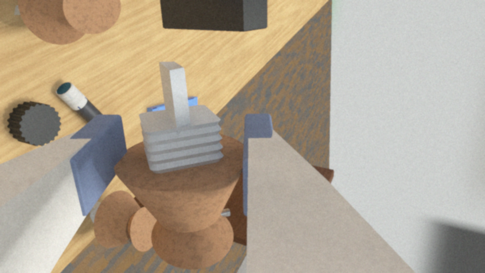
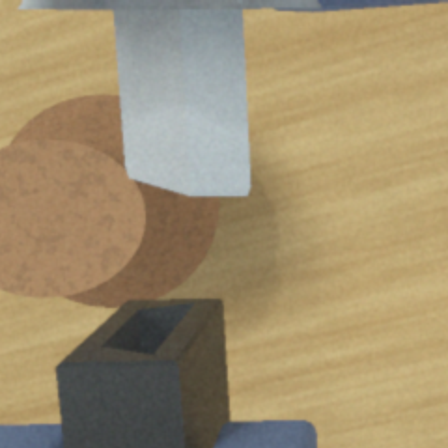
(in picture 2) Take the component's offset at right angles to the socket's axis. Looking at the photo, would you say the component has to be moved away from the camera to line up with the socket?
No
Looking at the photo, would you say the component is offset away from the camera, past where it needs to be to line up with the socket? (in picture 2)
Yes
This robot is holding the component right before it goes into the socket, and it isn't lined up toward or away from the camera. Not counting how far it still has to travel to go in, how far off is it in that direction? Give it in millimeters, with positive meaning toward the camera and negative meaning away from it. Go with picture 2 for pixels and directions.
-19 mm
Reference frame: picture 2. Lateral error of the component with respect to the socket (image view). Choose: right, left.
Right
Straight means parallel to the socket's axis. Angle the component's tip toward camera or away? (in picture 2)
toward
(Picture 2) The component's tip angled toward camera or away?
away
